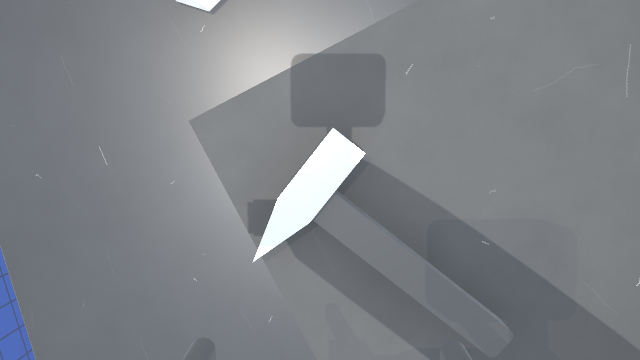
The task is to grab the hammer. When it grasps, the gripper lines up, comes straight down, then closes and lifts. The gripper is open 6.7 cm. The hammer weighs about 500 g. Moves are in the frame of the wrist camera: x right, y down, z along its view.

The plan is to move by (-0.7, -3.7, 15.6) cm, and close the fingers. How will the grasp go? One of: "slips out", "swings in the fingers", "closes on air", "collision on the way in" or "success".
success

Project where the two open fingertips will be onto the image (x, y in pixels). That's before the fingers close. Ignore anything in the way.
(264, 203) and (362, 203)

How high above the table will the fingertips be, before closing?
1.6 cm
